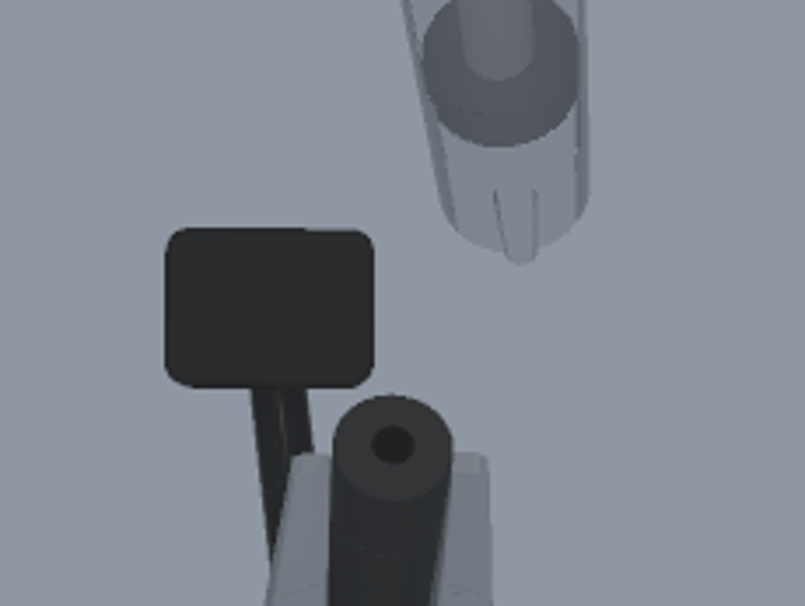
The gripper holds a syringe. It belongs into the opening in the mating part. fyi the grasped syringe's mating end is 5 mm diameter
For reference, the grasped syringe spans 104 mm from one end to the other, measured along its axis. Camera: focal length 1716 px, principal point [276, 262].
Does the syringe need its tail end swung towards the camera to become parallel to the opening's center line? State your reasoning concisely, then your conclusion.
If it were straight, the syringe would be seen about 38° from end-on
It's seen about 25° from end-on
Its tail end leans 38 - 25 = 13° towards the camera, so its tip points away from the camera
=> no

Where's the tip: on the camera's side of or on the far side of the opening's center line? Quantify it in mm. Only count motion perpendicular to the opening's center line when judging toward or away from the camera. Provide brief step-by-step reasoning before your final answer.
Tip at [520, 250], opening at [393, 444]
Gap along the axis ≈ 27.1 mm
Pushed straight in, it lands at [498, 369]
Its miss has a component of 90.7 px away from the camera
Scale that way ≈ 6.31 px/mm
Offset = 90.7 / 6.31 = 14.4 mm
=> far side, 14.4 mm

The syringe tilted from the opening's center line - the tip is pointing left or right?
right
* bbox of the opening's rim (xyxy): [371, 426, 415, 463]
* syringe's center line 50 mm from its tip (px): [497, 32]
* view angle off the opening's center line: 31°
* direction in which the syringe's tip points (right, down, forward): [0.17, 0.42, 0.89]
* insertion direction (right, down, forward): [0.00, 0.59, 0.80]
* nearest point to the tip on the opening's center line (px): [405, 329]
